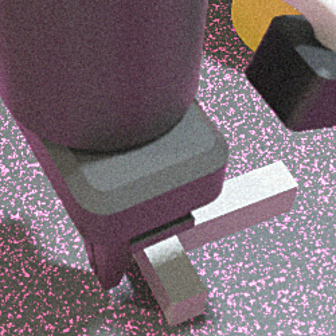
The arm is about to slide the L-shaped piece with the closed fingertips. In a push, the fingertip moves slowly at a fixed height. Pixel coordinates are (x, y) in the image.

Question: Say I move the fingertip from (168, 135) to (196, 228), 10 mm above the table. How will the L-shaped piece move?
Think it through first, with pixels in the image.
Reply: In the image, it goes mostly down.
The center of mass is at (201, 232).
The push's line passes through the center of mass.
Pushing down, through the center of mass, slides it with almost no turn.
Answer: It slides along with almost no turn.
